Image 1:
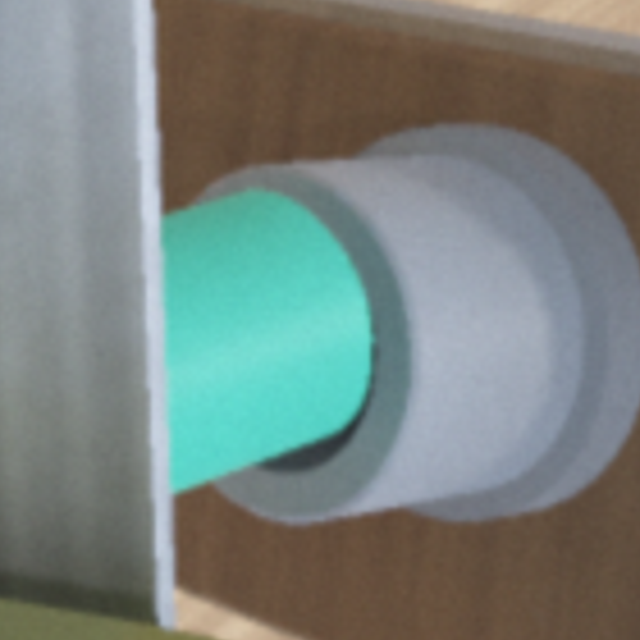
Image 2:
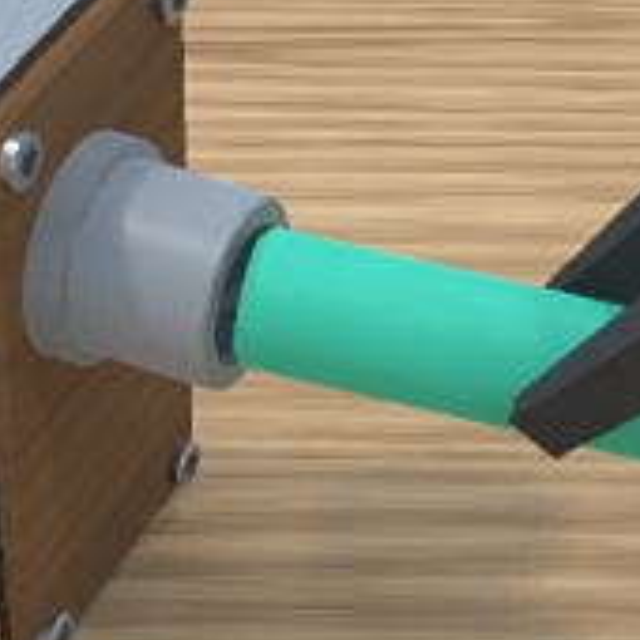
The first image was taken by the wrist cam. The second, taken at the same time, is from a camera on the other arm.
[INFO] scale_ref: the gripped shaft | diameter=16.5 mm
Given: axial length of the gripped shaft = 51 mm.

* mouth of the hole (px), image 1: (274, 343)
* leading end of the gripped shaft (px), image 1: (296, 308)
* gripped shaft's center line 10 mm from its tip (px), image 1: (178, 348)
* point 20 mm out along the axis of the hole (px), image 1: (56, 369)
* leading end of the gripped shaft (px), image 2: (249, 295)
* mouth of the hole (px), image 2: (247, 295)
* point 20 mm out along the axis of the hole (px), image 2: (405, 343)
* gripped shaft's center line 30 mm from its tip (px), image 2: (504, 354)
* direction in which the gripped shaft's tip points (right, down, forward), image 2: [-0.97, -0.23, 0.11]
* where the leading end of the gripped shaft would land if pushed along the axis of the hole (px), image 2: (235, 291)
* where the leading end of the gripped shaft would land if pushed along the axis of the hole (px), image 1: (313, 306)

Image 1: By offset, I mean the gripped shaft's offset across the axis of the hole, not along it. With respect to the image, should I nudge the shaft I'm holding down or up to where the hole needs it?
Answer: down

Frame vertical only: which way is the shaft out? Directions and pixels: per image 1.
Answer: Toward the top

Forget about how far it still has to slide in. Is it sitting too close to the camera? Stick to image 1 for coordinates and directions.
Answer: Yes

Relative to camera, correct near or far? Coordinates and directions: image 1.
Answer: Far

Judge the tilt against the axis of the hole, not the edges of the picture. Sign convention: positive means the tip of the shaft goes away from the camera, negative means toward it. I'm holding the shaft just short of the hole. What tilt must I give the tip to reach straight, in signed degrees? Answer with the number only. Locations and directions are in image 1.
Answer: 8.9

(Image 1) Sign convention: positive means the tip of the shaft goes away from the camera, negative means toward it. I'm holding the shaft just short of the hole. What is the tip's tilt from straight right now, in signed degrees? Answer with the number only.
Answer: -8.9

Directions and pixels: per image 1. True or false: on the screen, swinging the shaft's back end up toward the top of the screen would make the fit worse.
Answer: False

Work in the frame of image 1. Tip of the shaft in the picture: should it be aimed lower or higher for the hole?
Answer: lower

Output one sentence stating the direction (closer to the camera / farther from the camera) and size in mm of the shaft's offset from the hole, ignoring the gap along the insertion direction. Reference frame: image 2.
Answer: The shaft is 4.3 mm closer to the camera.

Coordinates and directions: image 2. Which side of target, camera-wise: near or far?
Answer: Near.
